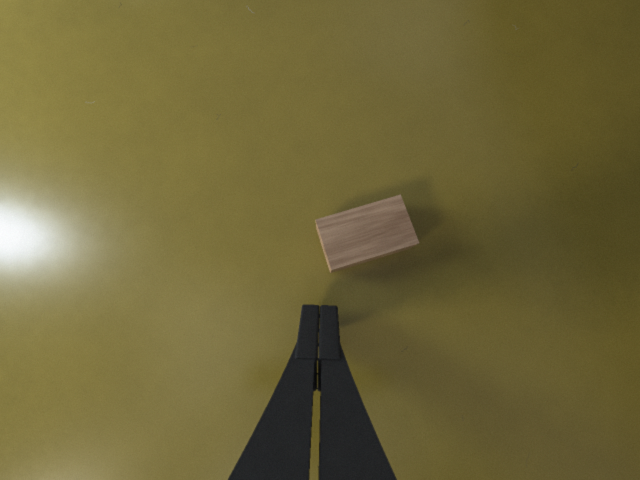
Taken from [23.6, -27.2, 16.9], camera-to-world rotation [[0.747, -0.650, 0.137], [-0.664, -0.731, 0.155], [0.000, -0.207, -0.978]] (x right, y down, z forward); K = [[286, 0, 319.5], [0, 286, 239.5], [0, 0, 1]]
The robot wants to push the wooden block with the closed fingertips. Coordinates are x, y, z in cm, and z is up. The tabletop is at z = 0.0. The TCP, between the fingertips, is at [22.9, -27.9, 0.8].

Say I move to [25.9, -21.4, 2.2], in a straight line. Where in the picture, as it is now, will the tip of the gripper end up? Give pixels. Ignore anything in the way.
[282, 190]

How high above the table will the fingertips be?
2.2 cm

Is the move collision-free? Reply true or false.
true

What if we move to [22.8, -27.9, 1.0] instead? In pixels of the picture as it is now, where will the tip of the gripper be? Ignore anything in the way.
[317, 321]

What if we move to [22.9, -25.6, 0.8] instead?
[292, 287]
